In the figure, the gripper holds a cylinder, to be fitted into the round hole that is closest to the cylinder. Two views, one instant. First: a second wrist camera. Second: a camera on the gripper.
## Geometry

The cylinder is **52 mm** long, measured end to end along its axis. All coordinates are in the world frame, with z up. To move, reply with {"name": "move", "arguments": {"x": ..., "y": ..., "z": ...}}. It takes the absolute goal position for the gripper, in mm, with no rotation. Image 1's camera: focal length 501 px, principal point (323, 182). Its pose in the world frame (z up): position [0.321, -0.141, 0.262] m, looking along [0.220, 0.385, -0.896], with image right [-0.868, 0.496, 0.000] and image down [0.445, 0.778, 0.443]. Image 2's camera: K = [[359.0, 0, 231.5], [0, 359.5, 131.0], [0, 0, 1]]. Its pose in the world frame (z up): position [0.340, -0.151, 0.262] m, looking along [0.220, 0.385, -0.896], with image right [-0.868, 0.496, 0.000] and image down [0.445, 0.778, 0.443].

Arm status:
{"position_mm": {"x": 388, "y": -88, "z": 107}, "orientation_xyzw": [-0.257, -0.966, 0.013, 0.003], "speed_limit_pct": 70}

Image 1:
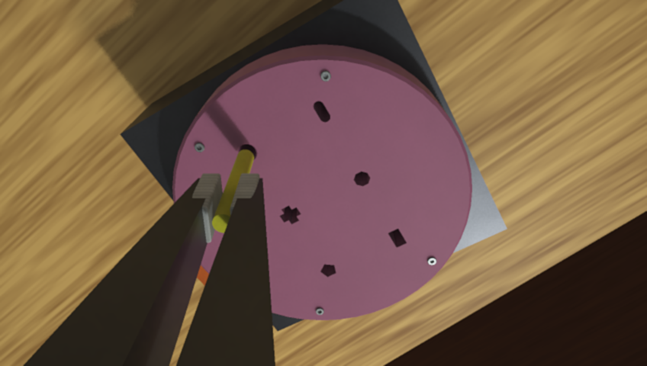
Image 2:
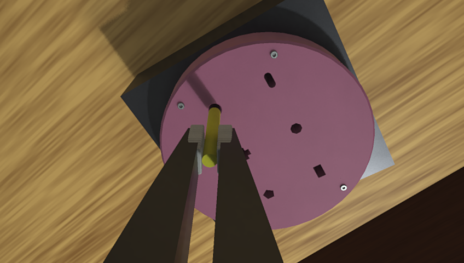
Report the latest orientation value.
[-0.257, -0.966, 0.013, 0.003]
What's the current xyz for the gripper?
{"x": 388, "y": -88, "z": 107}
